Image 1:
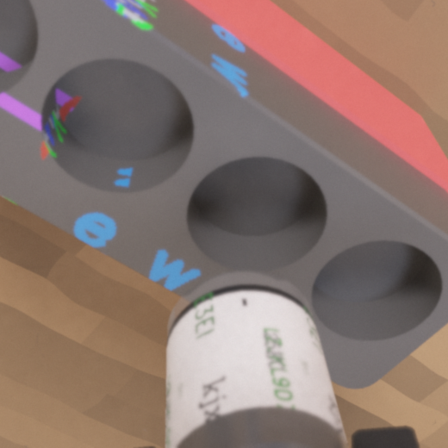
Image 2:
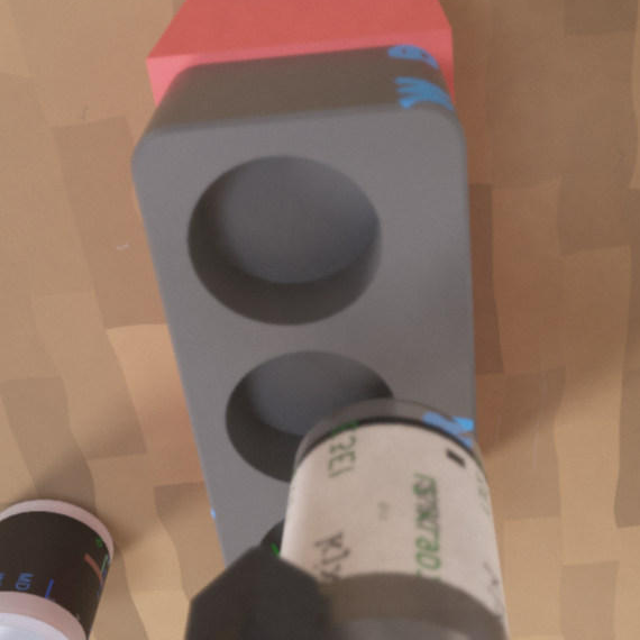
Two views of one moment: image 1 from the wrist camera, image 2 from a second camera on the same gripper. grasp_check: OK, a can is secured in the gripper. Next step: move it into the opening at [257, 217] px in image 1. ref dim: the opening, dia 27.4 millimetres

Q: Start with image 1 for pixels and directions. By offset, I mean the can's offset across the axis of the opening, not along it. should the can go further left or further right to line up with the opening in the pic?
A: further right
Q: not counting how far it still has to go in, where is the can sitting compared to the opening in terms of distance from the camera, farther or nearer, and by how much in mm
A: farther, 12 mm
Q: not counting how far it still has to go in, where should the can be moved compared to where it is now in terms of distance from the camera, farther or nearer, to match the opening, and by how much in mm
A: nearer, 12 mm
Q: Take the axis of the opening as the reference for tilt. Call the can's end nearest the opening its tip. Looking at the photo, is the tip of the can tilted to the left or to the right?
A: To the left.
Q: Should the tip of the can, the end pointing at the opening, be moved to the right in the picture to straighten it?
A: Yes
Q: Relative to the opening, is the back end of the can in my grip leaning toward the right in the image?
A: Yes
